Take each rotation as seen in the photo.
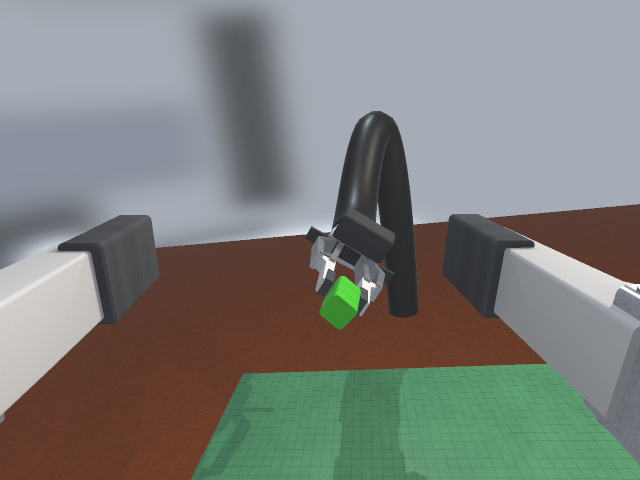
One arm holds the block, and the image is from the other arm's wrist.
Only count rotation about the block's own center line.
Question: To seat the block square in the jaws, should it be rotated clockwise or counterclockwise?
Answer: counterclockwise
